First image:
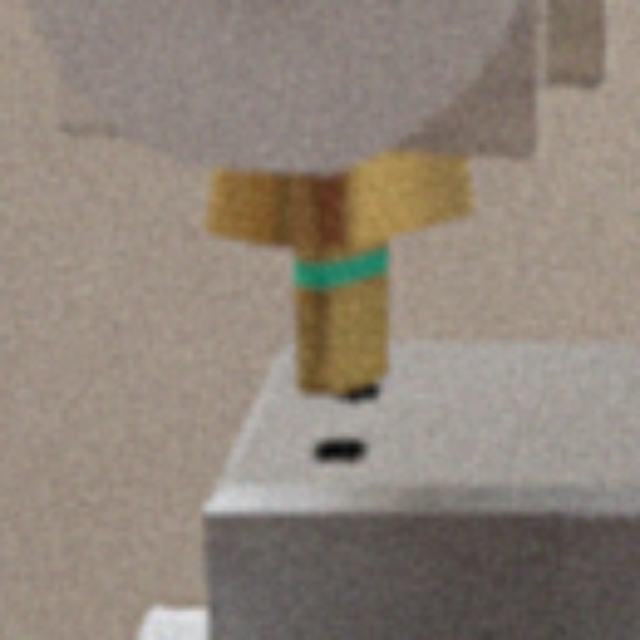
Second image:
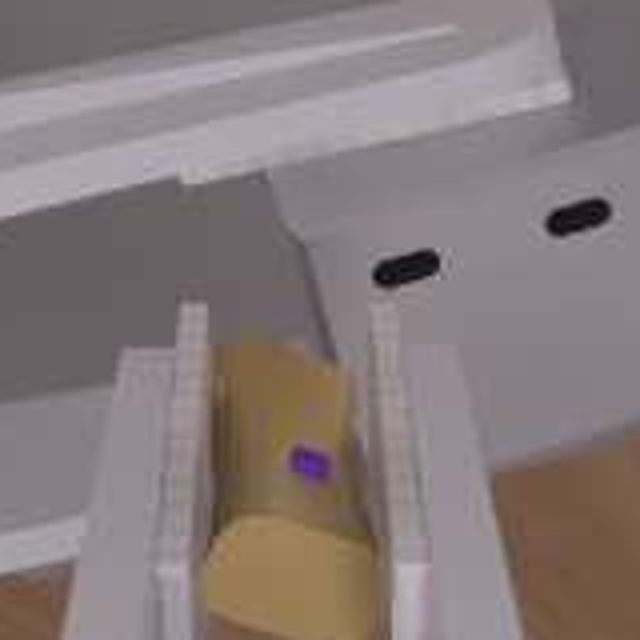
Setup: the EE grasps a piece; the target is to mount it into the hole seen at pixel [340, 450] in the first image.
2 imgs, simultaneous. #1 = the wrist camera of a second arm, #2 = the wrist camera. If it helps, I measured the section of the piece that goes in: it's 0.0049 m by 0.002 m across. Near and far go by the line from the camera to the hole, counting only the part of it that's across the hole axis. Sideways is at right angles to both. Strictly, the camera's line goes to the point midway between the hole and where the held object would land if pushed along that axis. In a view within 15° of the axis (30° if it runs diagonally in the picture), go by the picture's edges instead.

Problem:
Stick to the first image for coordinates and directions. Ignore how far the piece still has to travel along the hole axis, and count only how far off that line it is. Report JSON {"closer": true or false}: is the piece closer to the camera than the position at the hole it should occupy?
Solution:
{"closer": true}
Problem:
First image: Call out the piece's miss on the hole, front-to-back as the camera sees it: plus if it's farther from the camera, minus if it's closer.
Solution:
-12 mm
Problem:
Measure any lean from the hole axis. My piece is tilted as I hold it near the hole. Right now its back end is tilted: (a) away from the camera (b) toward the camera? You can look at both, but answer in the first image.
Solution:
b
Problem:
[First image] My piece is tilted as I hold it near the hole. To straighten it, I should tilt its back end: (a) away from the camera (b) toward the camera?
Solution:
a
